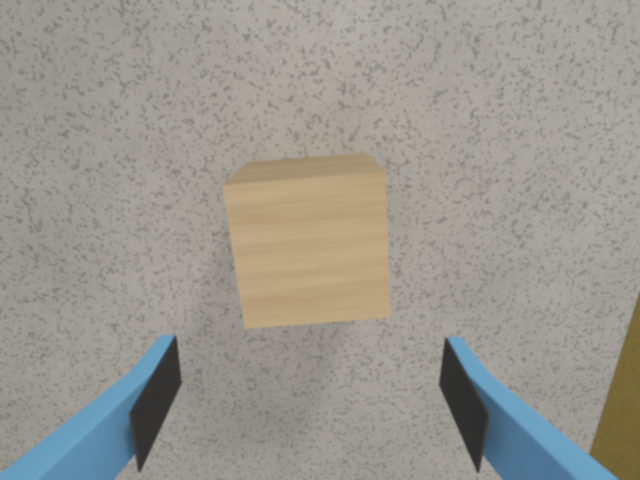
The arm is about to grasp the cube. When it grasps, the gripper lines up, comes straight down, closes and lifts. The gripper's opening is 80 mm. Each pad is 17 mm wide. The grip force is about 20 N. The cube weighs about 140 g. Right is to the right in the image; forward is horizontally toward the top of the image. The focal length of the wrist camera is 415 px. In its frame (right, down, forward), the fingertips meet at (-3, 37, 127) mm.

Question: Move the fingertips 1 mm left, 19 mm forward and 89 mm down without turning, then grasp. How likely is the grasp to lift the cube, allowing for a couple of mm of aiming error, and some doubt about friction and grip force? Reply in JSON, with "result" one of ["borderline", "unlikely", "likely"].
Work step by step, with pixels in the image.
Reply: Open fingertips: (229, 219) and (391, 221)
Their height above the table: 18 mm
Way in: clear.
The fingers overlap it by 43 mm from their tips.
Width at the pads: 62 mm
Once gripped, the pads press on it about 5° from head-on.
Weight: about 140 g
Center of mass: (311, 231), 2 mm horizontally from the middle of where it's gripped
The pads can hold that.
Answer: {"result": "likely"}

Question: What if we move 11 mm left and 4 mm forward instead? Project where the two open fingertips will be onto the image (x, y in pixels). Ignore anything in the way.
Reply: (140, 347) and (405, 349)

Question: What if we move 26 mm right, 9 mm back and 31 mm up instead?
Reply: (251, 469) and (581, 470)

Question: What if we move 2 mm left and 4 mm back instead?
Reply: (174, 370) and (434, 371)
